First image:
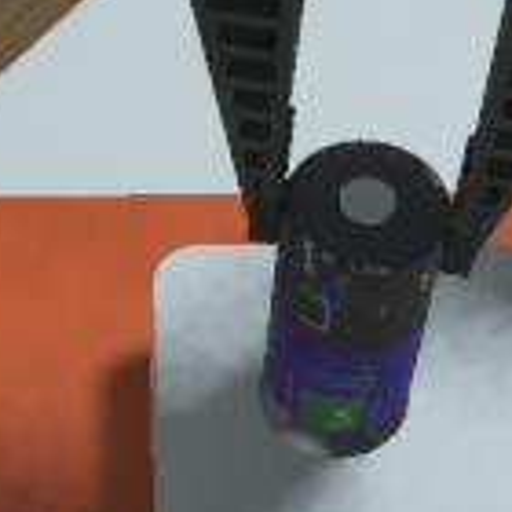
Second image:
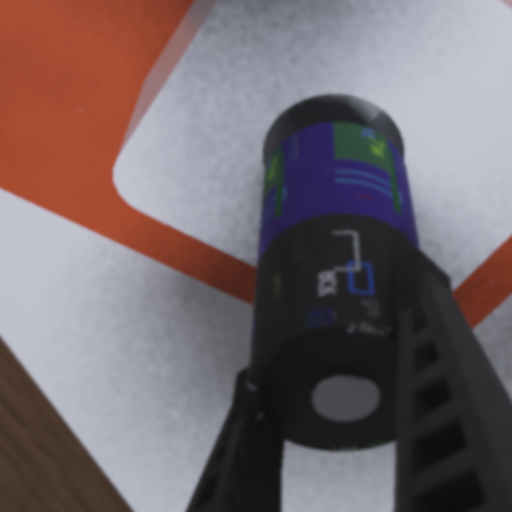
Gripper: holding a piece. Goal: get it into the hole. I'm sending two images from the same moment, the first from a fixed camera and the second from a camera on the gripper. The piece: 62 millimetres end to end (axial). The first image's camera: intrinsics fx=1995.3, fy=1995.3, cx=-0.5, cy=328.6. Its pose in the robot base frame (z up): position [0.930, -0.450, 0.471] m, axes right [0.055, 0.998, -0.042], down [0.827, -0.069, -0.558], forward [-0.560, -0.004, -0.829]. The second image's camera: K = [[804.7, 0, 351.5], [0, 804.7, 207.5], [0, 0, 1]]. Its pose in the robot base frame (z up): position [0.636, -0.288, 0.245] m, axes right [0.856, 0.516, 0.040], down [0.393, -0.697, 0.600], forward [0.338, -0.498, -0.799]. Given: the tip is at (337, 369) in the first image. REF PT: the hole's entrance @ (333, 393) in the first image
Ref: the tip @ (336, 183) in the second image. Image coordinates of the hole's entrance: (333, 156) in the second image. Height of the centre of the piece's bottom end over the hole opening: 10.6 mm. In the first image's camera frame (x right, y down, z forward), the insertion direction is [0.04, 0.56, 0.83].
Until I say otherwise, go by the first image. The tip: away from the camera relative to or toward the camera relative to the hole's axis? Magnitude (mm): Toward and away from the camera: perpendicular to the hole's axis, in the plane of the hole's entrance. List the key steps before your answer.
The first image: tip at (337, 369), hole at (333, 393)
The second image: tip at (336, 183), hole at (333, 156)
Let g be the gap along the axis, d the offset away from the first image's camera, and s the offset to the right in the first image
s ≈ 0.0 mm
In the first image it looks 5.4 mm out along the axis: 0.54 g + 0.84 d = 5.4
In the second image it looks 6.0 mm out along the axis: 0.55 g - 0.63 d - 0.55 s = 6.0
Solving: g = 10.5 mm, d = -0.3 mm
=> toward, 0.3 mm
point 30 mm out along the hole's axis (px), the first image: (346, 319)
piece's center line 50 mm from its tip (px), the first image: (360, 236)
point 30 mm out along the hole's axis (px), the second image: (337, 235)
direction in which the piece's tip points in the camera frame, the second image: [-0.04, -0.61, 0.79]
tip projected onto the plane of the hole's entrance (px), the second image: (335, 157)
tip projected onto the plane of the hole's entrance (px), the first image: (333, 394)
